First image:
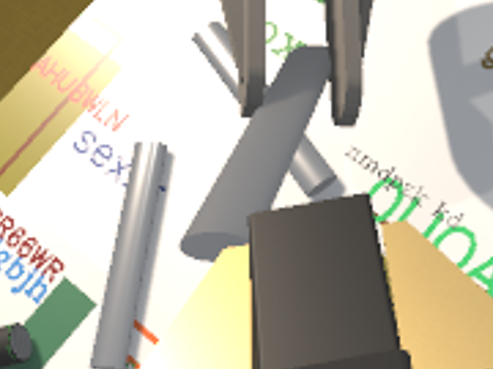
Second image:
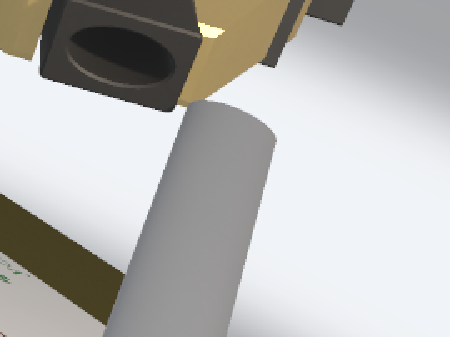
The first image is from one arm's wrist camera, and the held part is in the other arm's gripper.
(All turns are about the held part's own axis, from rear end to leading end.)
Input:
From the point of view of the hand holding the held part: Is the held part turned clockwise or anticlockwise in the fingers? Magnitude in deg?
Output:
18° clockwise
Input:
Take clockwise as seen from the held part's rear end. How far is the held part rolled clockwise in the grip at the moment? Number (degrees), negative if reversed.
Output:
18
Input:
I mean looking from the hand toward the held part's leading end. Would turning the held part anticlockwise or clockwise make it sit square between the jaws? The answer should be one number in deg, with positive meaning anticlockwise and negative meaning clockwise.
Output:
18
